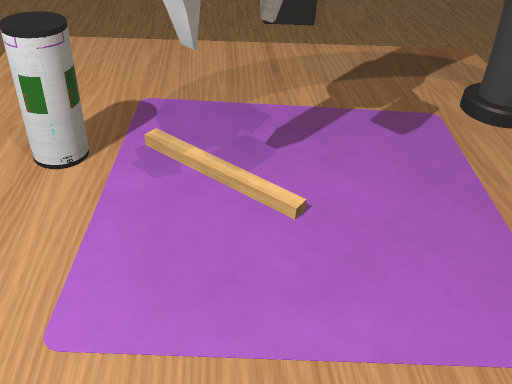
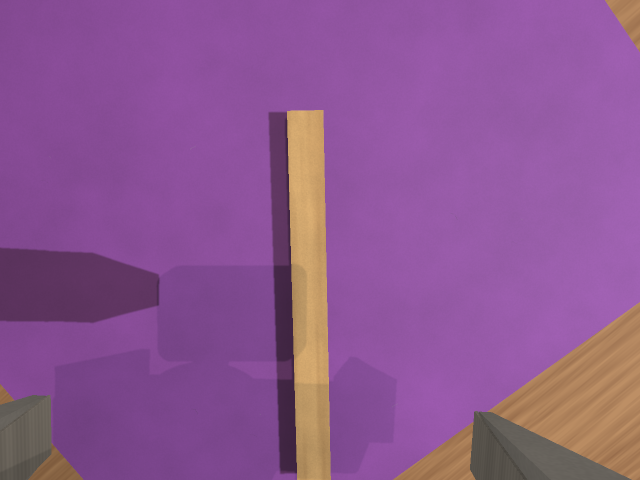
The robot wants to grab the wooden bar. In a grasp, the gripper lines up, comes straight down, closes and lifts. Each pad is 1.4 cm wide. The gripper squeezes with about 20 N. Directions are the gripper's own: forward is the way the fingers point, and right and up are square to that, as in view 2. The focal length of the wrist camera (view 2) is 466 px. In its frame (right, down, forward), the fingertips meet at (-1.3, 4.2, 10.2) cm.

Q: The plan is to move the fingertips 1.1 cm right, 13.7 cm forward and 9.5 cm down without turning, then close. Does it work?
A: Yes
